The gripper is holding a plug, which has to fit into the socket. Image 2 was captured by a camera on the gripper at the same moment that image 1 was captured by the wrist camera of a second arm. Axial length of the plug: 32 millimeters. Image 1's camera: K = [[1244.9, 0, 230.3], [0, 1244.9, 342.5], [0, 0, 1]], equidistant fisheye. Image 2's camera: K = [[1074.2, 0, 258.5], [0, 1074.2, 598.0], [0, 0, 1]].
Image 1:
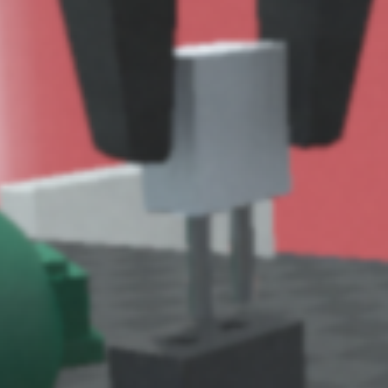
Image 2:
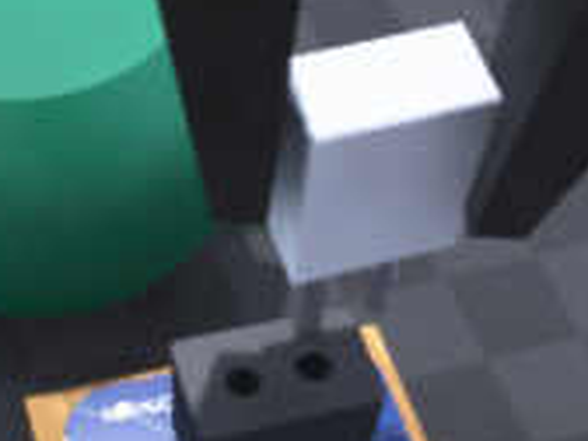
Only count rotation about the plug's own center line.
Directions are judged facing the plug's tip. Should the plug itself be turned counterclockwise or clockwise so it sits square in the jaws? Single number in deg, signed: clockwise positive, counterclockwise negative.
-19
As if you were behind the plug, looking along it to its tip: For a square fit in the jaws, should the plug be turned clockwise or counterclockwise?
Clockwise
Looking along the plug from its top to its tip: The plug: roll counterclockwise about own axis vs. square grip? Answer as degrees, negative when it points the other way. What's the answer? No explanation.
19
